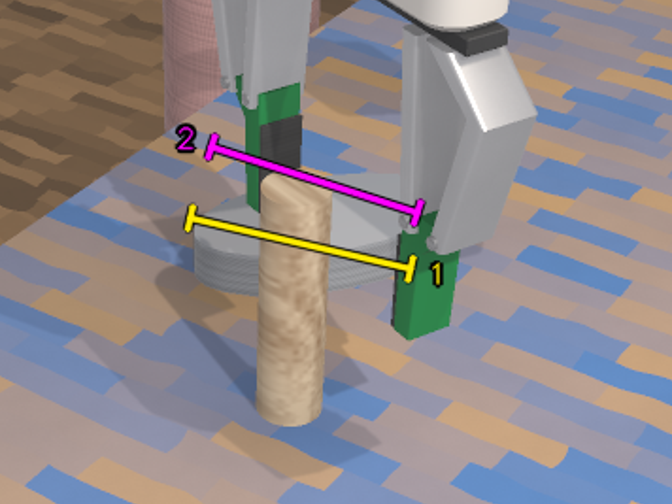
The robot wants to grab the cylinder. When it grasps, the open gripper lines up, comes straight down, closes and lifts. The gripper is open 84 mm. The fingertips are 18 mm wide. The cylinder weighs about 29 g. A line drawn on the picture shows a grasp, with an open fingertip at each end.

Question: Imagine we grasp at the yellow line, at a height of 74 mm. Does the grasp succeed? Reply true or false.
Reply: true
